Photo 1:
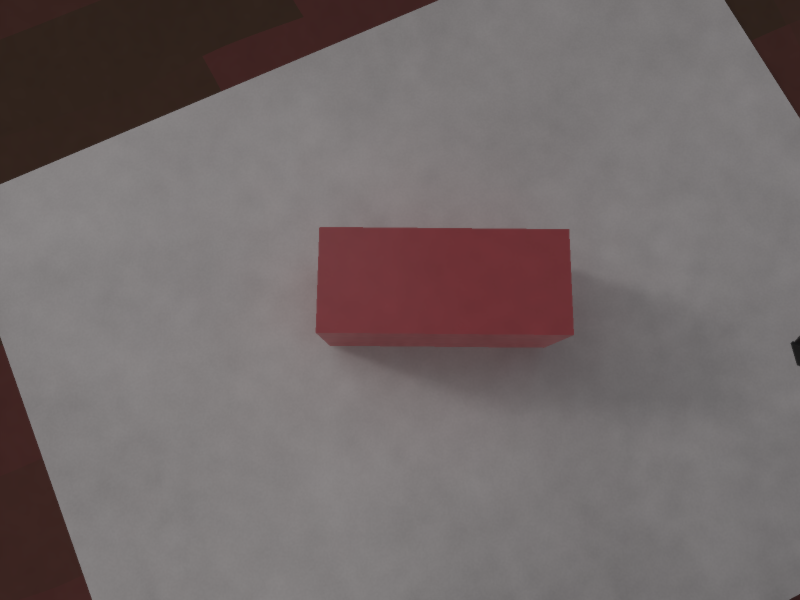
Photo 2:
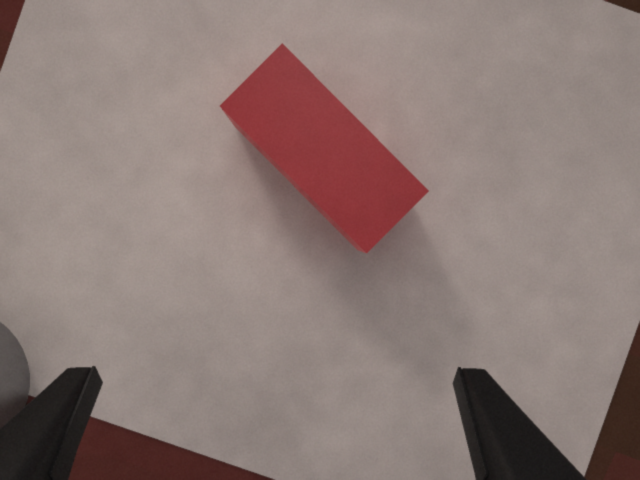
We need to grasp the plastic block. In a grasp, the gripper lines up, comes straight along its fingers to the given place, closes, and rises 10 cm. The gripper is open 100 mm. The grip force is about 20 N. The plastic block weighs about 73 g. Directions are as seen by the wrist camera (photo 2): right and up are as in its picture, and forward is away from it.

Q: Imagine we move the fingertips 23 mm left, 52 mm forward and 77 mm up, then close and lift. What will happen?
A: A finger hits the plastic block on the way in.

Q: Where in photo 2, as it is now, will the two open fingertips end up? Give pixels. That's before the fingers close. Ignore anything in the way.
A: (100, 139) and (358, 141)

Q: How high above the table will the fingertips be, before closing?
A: 17 mm
